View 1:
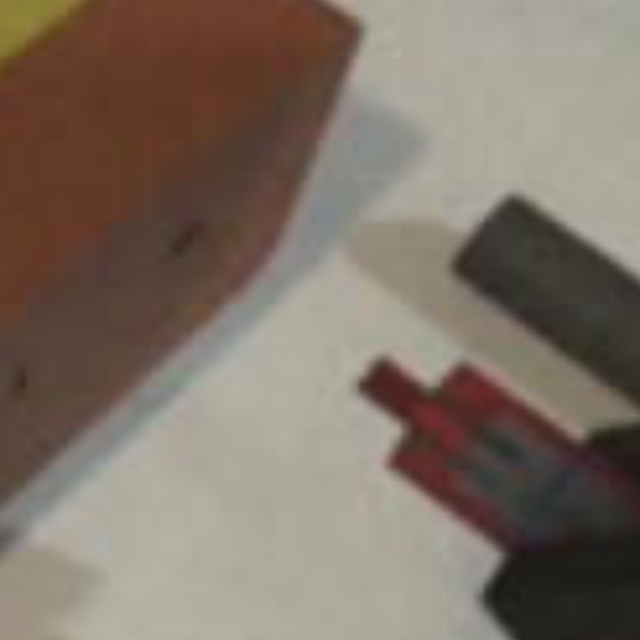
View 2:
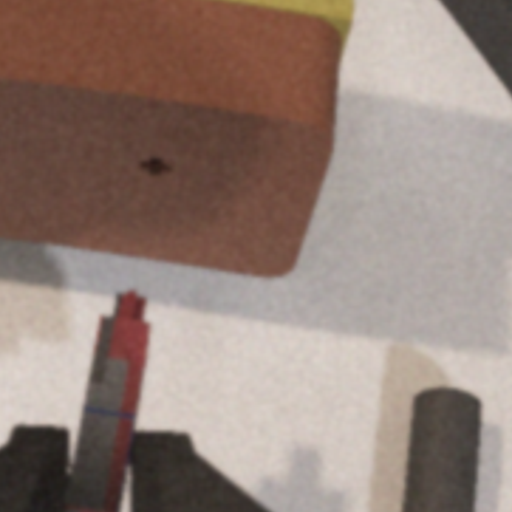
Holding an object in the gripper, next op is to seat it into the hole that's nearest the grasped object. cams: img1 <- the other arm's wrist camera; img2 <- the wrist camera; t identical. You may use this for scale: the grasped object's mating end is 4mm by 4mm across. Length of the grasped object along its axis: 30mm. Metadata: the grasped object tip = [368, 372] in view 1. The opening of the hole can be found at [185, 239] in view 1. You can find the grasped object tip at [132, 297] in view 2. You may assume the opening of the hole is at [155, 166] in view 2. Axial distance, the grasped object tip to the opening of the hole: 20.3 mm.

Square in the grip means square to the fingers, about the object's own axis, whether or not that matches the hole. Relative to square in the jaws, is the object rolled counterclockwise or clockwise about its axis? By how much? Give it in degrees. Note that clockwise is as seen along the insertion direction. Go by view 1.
Can't tell exactly from this view: somewhere between 21 deg clockwise and 9 deg counterclockwise. A closer look or another angle would help.
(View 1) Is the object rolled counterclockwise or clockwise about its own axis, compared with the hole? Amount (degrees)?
Hard to tell from this view: probably between 5 deg clockwise and 24 deg counterclockwise. I'd look again from closer, or from another side.
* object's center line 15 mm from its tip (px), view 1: [513, 478]
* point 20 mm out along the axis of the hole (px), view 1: [365, 369]
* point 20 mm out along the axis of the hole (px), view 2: [132, 294]
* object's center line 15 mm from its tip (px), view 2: [112, 405]
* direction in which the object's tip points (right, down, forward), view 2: [0.16, -0.93, 0.33]
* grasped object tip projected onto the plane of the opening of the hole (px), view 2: [155, 166]
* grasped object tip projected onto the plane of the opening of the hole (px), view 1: [186, 239]
